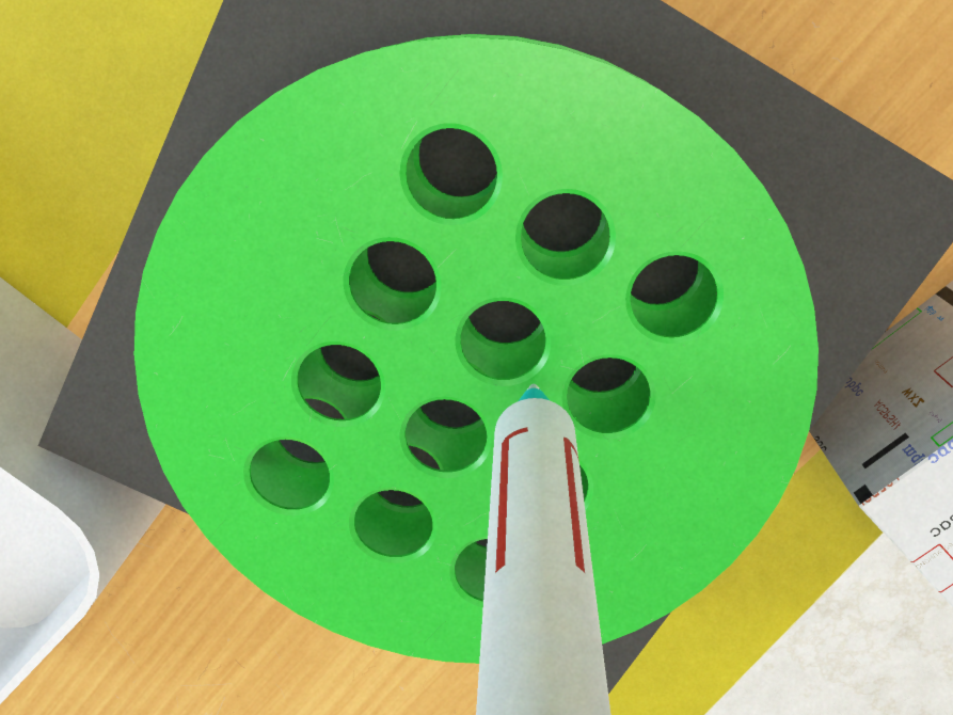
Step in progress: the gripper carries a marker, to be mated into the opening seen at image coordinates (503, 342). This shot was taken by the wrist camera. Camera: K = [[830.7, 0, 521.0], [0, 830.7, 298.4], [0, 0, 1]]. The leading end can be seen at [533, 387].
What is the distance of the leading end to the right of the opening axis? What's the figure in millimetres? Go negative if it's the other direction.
6.7
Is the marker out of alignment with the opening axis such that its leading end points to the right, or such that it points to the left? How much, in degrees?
0°
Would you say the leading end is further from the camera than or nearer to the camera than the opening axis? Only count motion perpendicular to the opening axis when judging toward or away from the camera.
Further
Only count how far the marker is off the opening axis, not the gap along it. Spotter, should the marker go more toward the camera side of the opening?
Yes
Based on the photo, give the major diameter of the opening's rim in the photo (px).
86 px
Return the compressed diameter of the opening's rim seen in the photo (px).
79 px
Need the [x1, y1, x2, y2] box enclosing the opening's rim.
[460, 302, 545, 381]
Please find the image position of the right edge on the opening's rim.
[545, 343]
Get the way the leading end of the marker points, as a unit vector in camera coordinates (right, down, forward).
[0.00, -0.32, 0.95]
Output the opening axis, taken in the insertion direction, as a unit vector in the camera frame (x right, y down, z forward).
[0.01, -0.33, 0.94]
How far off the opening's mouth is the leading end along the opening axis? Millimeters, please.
2.0 mm
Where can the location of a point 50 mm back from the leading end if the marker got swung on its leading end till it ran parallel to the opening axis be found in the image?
[535, 525]
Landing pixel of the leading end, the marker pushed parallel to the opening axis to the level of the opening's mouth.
[533, 383]
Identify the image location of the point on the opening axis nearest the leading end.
[502, 346]
